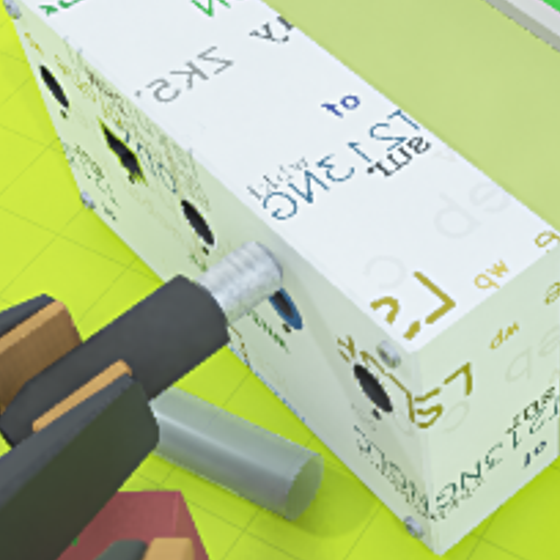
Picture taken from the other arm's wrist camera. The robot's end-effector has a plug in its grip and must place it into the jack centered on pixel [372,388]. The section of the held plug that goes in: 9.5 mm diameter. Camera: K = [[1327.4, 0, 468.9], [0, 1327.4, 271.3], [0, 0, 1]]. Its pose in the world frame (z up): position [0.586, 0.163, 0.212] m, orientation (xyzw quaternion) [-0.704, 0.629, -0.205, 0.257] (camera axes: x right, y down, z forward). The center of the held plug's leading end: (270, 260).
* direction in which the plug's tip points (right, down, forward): [0.71, -0.57, 0.42]
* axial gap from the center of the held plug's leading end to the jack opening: 1.2 mm
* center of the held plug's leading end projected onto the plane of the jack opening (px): (276, 256)
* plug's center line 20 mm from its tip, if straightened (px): (169, 328)
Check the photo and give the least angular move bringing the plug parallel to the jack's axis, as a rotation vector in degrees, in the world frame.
[0, 0, -2]
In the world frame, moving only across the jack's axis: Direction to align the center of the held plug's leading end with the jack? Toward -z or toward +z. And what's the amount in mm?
14.3 mm -z
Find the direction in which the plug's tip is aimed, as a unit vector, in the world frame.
[0.79, -0.62, 0.00]
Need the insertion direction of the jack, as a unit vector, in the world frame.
[0.76, -0.65, 0.00]
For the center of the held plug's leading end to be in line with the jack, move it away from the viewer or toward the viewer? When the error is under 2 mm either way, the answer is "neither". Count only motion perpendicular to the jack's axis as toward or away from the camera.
neither
